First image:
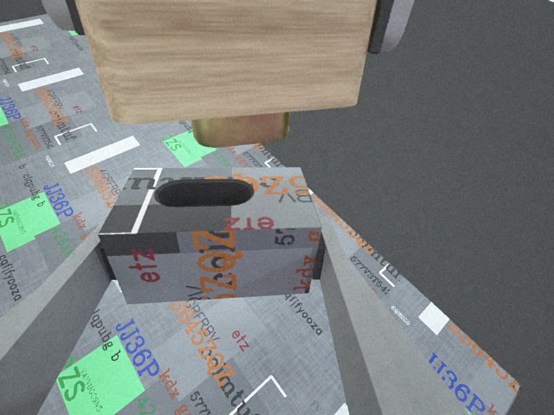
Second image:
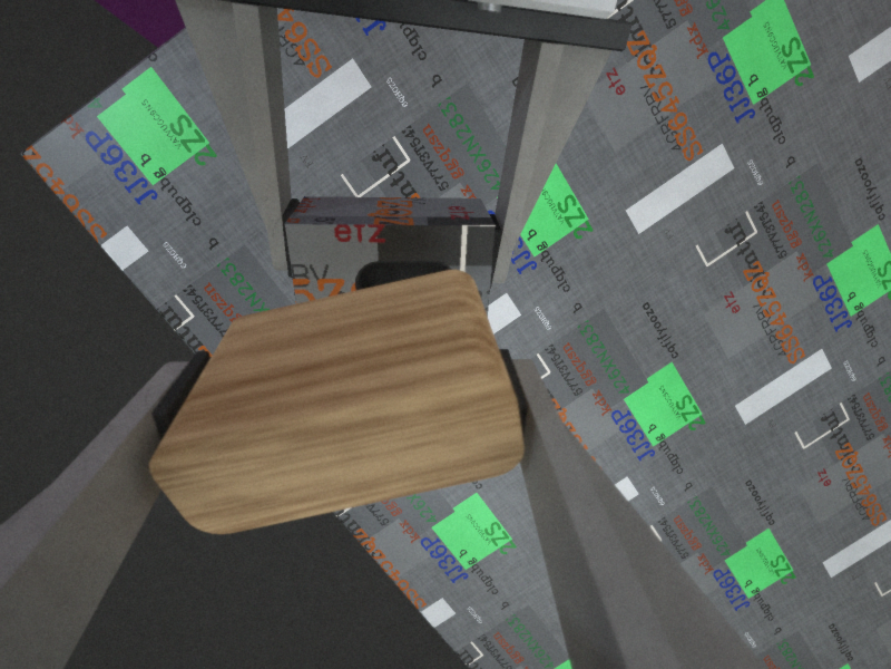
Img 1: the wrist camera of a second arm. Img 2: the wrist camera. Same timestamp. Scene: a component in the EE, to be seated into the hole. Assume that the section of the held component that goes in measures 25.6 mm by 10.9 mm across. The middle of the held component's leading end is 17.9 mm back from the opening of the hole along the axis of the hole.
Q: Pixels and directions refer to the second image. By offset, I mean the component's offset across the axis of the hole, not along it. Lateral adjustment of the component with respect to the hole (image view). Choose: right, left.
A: Right
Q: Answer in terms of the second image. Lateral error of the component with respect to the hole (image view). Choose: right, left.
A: Left
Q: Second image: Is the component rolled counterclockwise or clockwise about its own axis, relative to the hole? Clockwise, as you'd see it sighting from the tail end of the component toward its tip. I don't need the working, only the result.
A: counterclockwise
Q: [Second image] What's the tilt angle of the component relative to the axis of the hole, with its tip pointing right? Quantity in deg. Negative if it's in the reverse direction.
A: -1
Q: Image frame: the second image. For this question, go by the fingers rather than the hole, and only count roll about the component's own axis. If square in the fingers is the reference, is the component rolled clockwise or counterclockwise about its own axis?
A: counterclockwise
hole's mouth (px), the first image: [205, 191]
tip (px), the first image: [242, 136]
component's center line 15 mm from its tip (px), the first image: [240, 76]
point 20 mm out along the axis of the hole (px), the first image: [198, 128]
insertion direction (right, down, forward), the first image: [-0.06, 0.80, 0.60]
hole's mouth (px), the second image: [406, 285]
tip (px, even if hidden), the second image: [361, 313]
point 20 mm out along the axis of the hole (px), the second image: [407, 318]
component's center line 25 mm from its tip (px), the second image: [354, 371]
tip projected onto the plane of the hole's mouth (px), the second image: [366, 284]
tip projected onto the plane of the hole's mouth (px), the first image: [243, 191]
